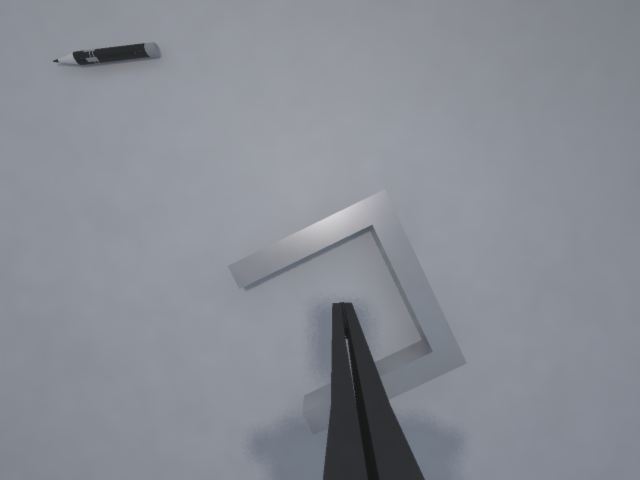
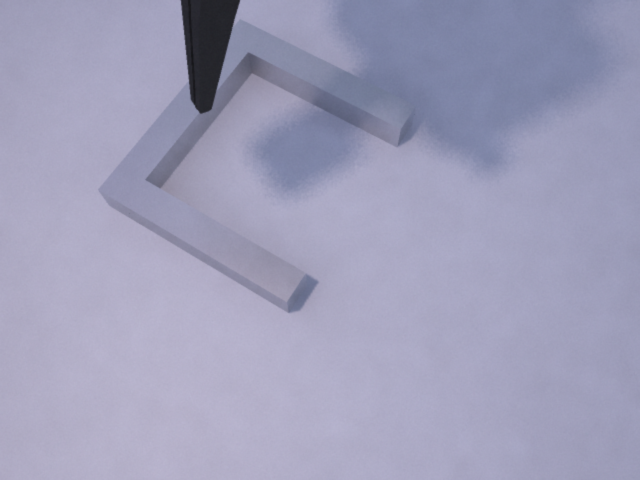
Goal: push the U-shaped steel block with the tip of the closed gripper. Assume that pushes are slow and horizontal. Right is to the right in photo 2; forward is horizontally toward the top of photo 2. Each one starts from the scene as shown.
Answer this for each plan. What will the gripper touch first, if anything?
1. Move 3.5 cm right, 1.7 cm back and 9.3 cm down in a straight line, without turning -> Nothing
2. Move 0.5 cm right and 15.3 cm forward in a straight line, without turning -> Nothing
